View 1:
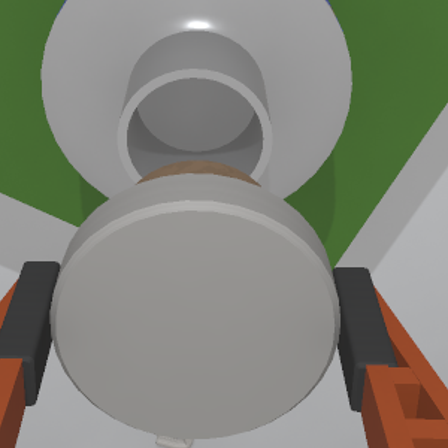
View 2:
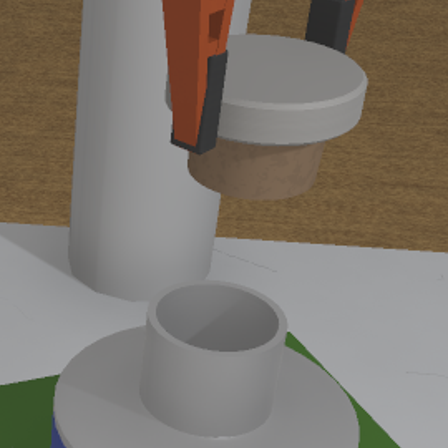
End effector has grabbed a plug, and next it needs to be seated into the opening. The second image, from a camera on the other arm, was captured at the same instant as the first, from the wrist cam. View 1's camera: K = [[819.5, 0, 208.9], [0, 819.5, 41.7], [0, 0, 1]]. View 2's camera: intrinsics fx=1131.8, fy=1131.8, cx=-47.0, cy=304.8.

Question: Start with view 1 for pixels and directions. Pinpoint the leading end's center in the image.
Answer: (197, 233)
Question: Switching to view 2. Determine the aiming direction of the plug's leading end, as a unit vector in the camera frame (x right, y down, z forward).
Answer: [0.01, 0.83, 0.55]
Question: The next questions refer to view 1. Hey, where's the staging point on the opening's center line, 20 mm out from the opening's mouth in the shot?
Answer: (193, 186)
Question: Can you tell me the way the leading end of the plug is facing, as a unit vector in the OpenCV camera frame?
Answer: [0.00, -0.34, 0.94]
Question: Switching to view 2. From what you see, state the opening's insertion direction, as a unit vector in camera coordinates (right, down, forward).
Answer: [0.01, 0.83, 0.55]
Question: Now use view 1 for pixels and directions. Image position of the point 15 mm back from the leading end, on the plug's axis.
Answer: (196, 287)
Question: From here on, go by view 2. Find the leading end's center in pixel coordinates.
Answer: (250, 170)
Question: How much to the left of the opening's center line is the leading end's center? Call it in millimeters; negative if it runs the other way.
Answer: -3
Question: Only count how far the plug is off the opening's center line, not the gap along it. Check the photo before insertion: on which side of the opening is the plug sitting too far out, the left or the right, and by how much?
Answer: The right, 3 mm
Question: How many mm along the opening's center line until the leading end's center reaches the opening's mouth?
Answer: 43 mm
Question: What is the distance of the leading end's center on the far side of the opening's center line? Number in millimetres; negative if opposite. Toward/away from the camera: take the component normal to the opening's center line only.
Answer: -3
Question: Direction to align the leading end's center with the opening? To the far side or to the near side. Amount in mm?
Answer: far side, 3 mm
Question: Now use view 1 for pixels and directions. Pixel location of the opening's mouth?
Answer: (194, 140)
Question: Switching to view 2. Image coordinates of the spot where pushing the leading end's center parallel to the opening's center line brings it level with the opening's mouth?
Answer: (227, 324)
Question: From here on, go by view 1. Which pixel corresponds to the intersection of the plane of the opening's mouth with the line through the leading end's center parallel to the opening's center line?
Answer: (199, 125)
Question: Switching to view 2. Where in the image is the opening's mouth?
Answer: (216, 316)
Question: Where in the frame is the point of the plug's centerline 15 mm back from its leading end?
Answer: (260, 110)
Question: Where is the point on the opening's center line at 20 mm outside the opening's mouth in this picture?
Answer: (226, 248)
